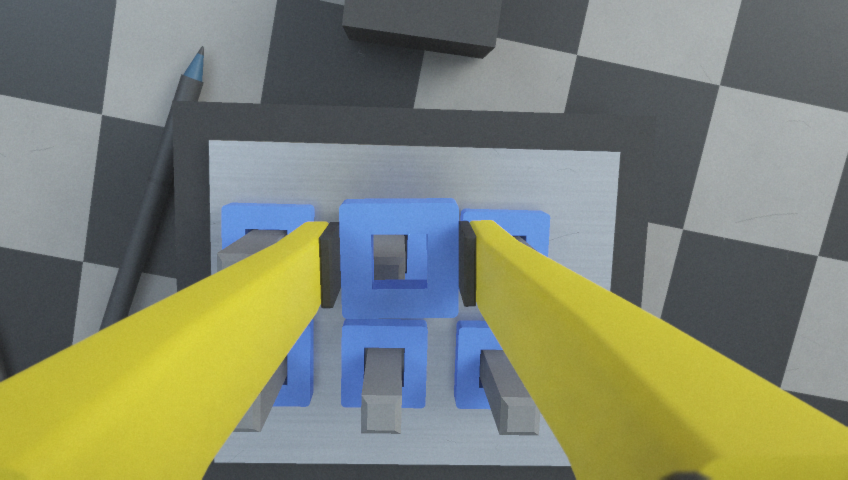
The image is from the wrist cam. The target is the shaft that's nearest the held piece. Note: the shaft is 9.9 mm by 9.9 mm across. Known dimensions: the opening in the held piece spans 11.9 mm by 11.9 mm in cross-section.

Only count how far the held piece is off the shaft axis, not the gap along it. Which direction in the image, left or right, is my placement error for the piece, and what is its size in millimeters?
Right, 4 mm
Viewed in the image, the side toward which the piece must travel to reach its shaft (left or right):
Left
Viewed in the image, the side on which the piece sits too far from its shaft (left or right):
Right
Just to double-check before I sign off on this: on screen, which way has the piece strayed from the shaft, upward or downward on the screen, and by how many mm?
Upward, 7 mm
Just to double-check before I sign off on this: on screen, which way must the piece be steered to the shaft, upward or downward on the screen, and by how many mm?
Downward, 7 mm
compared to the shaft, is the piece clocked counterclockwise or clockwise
counterclockwise
